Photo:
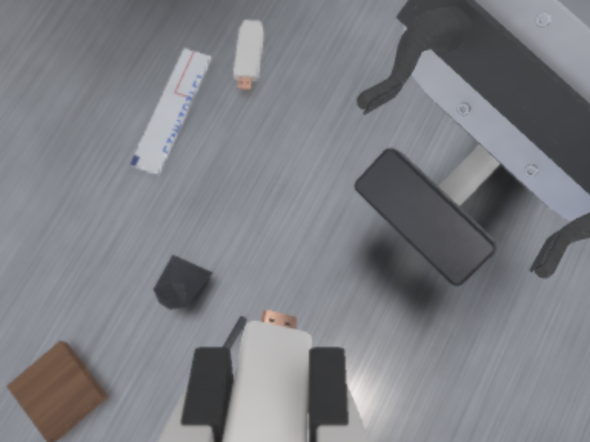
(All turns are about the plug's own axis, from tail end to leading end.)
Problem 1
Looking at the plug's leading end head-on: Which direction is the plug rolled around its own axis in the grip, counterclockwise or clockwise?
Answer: Counterclockwise
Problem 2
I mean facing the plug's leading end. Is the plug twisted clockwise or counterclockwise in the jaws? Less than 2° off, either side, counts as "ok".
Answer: Counterclockwise
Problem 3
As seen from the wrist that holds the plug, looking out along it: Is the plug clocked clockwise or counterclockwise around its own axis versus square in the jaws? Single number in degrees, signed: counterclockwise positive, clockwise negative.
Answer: -15
